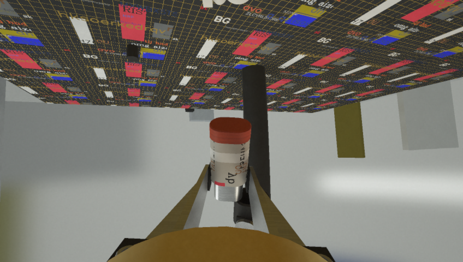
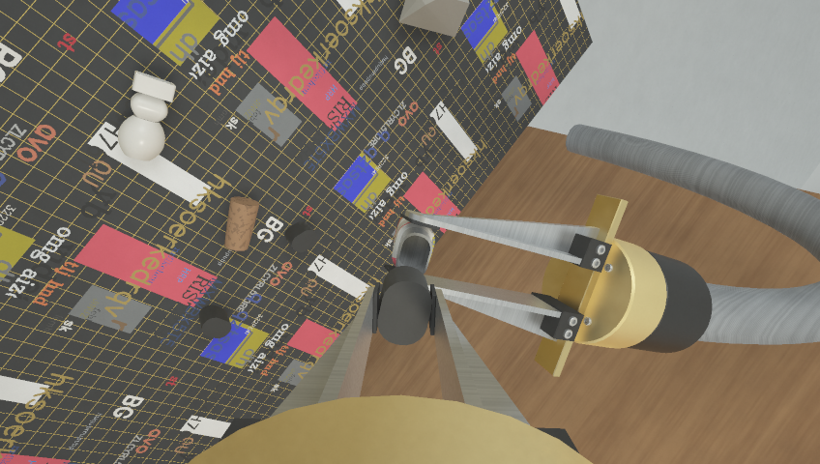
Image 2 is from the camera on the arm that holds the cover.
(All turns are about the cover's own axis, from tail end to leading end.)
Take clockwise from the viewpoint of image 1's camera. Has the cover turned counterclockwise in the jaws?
yes

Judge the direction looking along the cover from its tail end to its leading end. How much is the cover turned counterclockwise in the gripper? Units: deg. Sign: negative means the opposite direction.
-11

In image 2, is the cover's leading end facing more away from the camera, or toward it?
away

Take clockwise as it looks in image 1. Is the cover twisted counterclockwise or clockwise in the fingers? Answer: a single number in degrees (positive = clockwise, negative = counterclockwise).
-11
